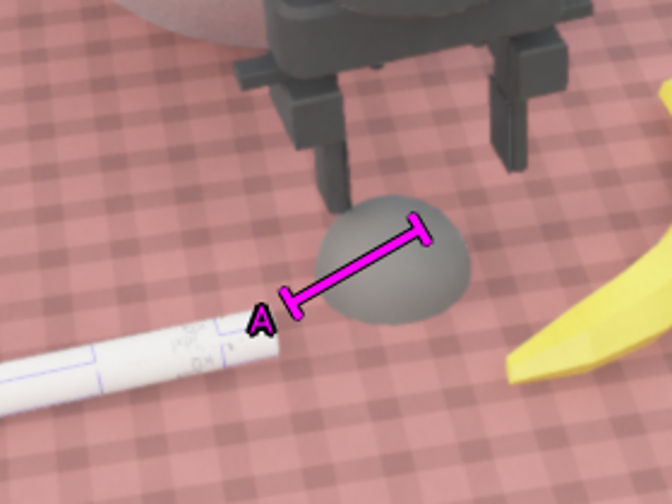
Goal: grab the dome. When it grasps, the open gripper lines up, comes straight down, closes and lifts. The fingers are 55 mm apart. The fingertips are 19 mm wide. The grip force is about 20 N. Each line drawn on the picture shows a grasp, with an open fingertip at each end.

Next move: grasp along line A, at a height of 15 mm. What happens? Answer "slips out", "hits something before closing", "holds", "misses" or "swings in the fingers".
hits something before closing
